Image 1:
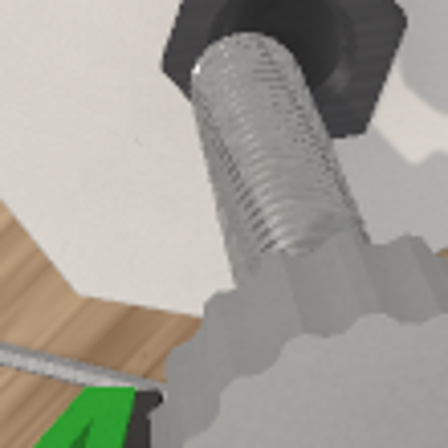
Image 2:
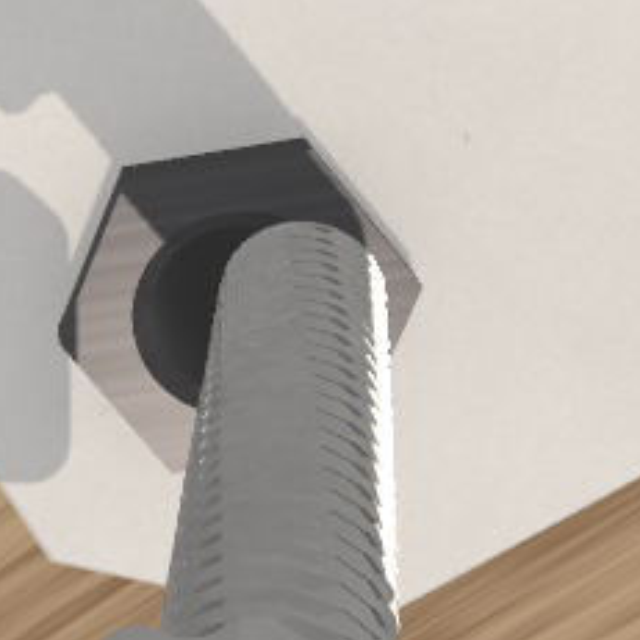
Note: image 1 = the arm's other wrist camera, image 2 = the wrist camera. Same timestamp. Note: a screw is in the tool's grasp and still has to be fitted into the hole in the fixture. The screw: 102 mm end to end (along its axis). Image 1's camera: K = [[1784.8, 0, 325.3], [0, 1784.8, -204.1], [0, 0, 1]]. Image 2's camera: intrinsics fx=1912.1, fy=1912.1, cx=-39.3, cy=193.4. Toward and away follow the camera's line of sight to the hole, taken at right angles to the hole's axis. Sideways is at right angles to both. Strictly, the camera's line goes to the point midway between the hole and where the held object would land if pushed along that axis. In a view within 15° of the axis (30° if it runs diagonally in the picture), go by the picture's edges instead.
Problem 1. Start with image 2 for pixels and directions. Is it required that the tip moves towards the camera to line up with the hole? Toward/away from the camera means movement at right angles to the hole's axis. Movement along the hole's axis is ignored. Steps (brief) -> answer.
Image 2: tip at [302, 294], hole at [240, 315]
Image 1: tip at [245, 84], hole at [282, 48]
Let g be the gap along the axis, d the offset away from image 2's camera, and s the offset to the right in image 2
s ≈ 6.2 mm
In image 2 it looks 0.2 mm out along the axis: 0.34 g + 0.94 d - 0.05 s = 0.2
In image 1 it looks 5.3 mm out along the axis: 0.43 g - 0.78 d + 0.45 s = 5.3
Solving: g = 4.1 mm, d = -0.9 mm
So: no

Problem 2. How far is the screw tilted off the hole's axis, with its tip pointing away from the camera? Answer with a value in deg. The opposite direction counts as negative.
0

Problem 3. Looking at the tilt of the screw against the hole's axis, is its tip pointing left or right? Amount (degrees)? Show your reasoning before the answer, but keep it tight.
Tip at [302, 294]
50 mm back along its center line: [282, 566]
If it were straight, that would be at [411, 516]
The difference has a component of 137.5 px left
At about 14.31 px/mm, that's 137.5 / 14.31 = 9.6 mm
Its tail end leans asin(9.6 / 50) = 11° that way, so its tip points right
So: 11° right

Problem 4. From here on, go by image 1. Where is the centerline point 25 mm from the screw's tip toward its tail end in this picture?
[268, 155]

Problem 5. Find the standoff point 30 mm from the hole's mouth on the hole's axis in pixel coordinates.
[275, 151]

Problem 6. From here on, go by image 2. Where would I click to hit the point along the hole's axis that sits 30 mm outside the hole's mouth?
[284, 431]

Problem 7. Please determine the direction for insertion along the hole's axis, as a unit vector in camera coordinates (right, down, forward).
[0.02, -0.26, 0.97]

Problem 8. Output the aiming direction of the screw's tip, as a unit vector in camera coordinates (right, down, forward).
[0.19, -0.34, 0.92]

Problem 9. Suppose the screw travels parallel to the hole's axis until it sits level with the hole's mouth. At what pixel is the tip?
[295, 281]

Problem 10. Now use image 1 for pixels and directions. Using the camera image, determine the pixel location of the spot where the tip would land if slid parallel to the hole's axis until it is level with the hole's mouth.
[246, 71]

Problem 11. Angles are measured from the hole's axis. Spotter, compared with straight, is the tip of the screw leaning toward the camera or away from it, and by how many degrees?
Away from the camera, 6°

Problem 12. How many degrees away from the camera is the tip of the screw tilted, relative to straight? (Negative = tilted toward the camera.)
6°
